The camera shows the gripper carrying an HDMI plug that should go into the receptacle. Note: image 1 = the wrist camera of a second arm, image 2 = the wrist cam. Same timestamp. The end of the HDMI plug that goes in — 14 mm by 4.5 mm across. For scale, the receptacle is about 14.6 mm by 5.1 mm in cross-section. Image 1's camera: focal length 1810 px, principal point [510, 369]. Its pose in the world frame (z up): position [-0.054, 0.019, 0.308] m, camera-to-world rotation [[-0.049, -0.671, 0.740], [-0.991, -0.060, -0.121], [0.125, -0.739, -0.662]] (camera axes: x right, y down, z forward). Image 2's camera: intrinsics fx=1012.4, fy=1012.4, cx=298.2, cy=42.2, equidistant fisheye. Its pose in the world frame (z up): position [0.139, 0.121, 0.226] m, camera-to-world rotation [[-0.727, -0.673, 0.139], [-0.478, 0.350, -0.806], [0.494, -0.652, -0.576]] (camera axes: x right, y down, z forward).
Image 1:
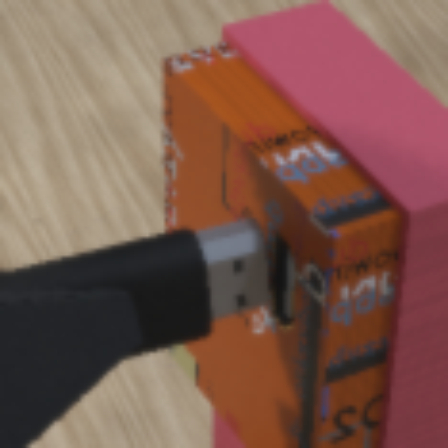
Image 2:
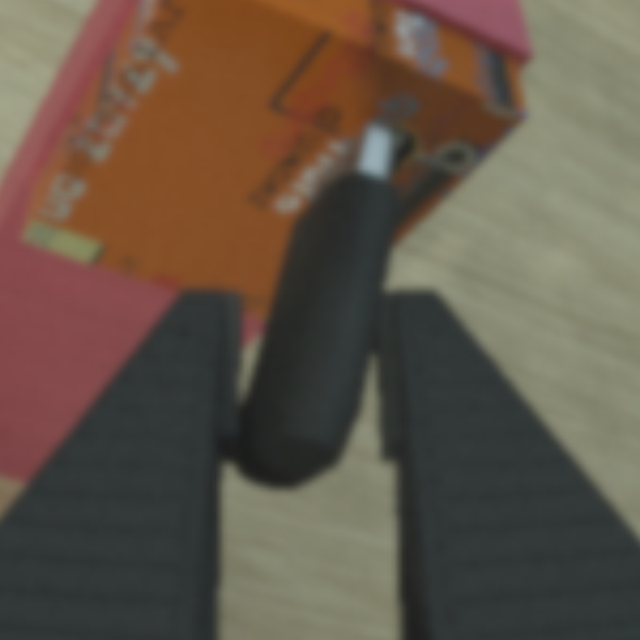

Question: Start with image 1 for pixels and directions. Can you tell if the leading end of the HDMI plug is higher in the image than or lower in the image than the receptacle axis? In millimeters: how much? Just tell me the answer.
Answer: higher, 3.4 mm
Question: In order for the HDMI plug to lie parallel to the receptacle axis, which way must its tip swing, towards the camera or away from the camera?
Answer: away
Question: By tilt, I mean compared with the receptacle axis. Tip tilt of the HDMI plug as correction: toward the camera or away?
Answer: As correction, the tip should be tilted 11° away from the camera.
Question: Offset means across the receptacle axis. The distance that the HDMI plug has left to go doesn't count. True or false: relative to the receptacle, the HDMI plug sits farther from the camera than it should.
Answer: True
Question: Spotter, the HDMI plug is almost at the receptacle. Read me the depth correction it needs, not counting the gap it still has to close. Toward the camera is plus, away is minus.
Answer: +1.9 mm
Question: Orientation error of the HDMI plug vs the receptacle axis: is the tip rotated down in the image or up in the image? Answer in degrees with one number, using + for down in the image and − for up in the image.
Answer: 4
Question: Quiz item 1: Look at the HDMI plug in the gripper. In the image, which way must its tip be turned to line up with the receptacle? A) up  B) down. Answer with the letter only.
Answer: A
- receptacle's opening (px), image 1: [284, 285]
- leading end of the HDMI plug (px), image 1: [264, 266]
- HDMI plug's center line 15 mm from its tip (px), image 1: [158, 293]
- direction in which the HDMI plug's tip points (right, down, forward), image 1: [0.90, -0.26, 0.34]
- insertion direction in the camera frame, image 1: [0.80, -0.32, 0.51]
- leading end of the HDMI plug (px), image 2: [358, 157]
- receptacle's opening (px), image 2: [378, 165]
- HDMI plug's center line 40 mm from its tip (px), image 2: [290, 445]
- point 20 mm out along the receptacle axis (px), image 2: [387, 297]
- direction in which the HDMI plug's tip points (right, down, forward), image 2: [0.20, -0.63, 0.75]
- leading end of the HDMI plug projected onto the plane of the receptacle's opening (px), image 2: [358, 151]
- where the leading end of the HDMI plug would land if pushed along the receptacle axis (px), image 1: [270, 263]
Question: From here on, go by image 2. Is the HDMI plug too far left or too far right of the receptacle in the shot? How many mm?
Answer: Left, 2.4 mm
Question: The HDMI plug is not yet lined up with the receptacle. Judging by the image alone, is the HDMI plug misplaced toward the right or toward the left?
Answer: Toward the left
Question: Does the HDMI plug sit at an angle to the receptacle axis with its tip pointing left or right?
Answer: right
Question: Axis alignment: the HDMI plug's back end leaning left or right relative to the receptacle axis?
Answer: left
